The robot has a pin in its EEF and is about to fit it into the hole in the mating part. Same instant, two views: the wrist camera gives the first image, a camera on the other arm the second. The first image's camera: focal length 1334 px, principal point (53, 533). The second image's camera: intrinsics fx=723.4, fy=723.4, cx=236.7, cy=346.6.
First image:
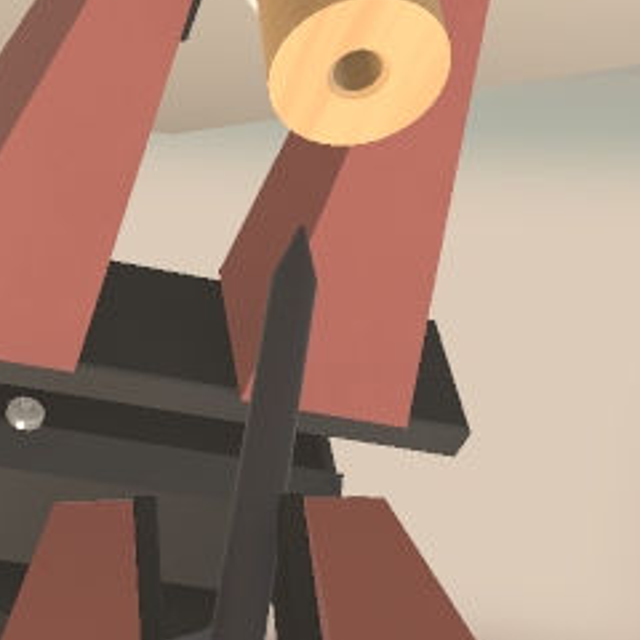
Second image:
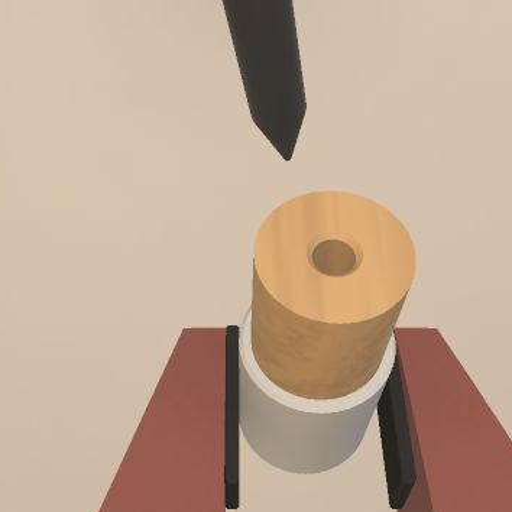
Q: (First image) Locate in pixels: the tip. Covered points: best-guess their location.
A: (302, 228)

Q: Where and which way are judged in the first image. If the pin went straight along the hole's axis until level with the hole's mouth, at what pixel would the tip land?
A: (282, 92)

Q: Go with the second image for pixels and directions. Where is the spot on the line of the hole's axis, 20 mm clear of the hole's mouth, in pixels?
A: (364, 105)

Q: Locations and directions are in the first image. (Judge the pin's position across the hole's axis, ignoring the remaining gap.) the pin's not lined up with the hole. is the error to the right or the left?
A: to the left

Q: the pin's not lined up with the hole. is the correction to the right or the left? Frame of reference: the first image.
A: to the right

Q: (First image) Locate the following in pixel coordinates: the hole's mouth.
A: (358, 74)

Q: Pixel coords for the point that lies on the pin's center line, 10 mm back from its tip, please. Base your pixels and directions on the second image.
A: (271, 70)

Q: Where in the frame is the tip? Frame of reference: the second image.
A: (287, 157)

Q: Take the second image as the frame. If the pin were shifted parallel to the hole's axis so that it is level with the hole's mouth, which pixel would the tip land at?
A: (276, 283)

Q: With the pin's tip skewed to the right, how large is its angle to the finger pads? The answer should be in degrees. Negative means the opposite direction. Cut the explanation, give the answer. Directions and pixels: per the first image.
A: 12

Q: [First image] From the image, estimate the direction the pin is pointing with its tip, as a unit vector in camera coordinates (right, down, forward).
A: [0.21, -0.87, 0.45]

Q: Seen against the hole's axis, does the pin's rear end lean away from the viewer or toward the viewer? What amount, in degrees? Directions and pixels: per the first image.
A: 2° away

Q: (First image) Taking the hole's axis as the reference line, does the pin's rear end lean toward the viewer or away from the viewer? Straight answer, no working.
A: away

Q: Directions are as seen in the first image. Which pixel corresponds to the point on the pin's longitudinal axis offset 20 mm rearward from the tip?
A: (272, 416)

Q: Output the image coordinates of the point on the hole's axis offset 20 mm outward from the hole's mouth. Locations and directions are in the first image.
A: (387, 226)

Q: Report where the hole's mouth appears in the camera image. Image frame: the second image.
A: (334, 253)

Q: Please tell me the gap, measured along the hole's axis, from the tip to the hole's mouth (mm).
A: 18.0

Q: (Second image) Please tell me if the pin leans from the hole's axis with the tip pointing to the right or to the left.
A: right

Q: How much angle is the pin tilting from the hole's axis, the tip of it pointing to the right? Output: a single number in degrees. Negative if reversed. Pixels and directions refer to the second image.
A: 9
